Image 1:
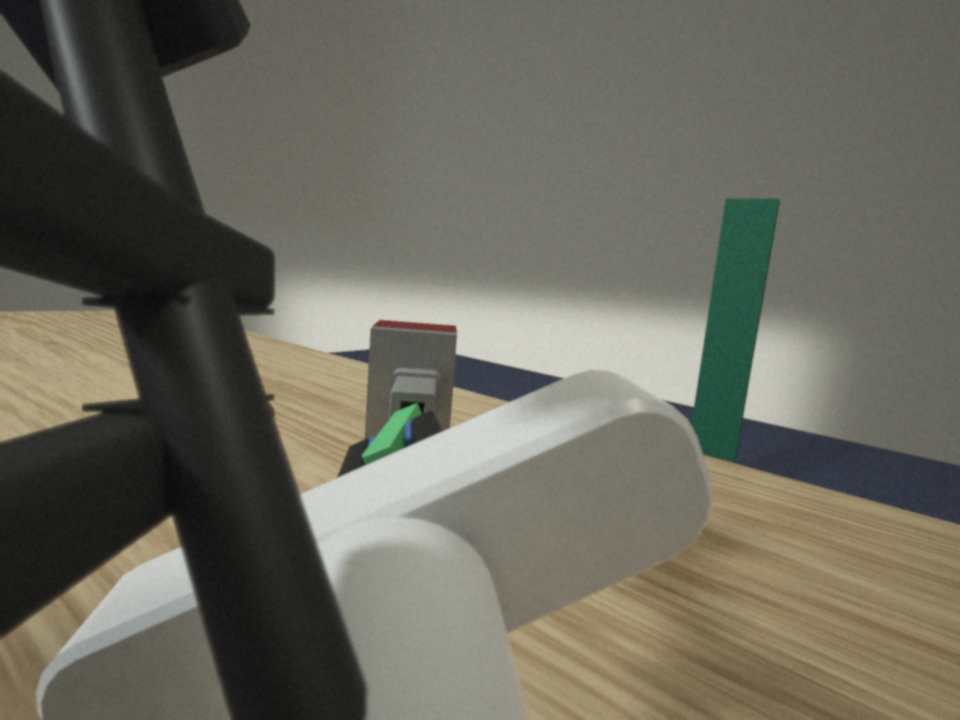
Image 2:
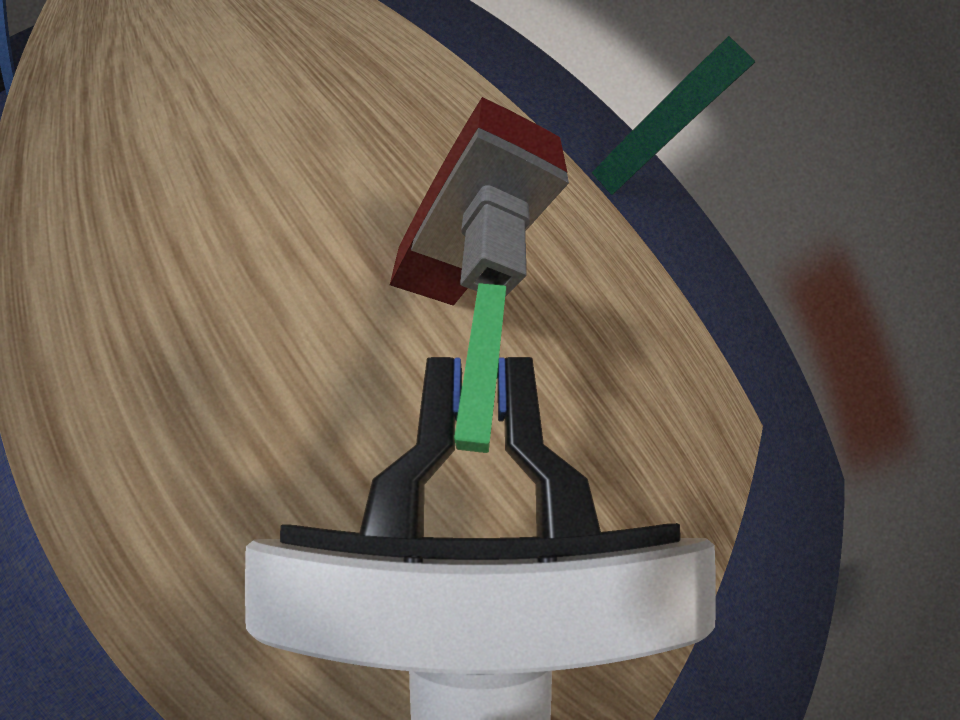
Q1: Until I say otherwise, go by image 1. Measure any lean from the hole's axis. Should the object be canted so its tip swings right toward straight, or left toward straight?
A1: Left

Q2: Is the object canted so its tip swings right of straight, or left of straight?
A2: Right

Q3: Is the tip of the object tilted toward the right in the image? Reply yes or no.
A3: yes

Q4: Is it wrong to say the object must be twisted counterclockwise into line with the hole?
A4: Yes
